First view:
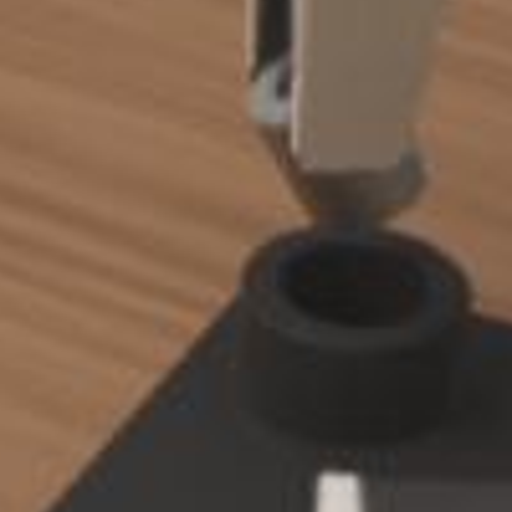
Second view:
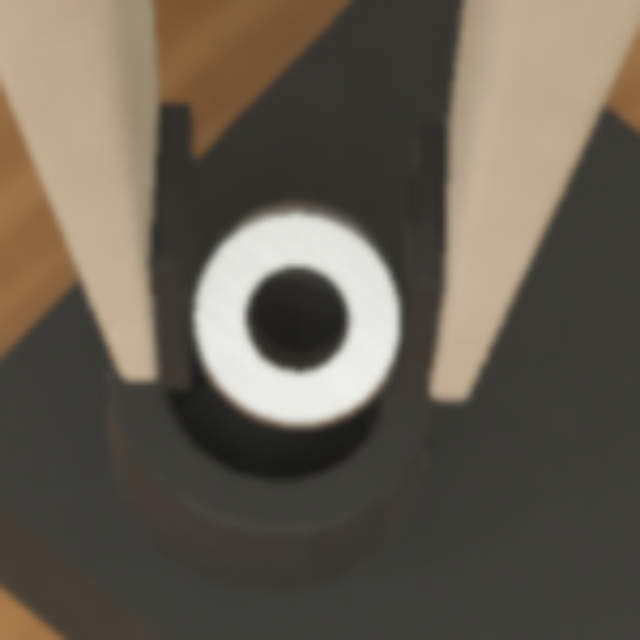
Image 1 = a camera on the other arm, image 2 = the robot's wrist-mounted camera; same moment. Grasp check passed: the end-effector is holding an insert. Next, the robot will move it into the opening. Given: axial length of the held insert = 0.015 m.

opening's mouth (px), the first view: (356, 282)
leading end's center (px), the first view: (370, 192)
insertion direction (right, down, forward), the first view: [-0.05, 0.81, 0.58]
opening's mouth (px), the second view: (276, 374)
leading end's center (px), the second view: (300, 303)
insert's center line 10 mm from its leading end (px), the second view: (298, 314)
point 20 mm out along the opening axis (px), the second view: (294, 239)
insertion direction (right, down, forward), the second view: [-0.15, 0.21, 0.97]
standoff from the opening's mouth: 11.0 mm
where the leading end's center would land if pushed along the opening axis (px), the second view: (289, 373)
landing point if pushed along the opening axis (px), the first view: (360, 287)
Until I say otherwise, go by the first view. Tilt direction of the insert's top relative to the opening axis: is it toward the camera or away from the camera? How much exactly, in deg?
7° toward
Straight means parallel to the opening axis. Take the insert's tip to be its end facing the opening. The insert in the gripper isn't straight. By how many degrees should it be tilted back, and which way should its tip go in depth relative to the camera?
7°, tip toward the camera
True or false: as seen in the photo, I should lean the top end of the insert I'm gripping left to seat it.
False
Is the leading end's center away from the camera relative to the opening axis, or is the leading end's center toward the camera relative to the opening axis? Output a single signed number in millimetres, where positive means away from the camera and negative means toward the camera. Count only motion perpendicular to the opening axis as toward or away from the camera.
-0.8
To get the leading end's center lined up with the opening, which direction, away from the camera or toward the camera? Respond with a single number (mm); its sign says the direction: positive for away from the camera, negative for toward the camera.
0.8
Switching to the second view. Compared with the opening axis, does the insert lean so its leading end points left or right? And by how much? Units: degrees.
0°
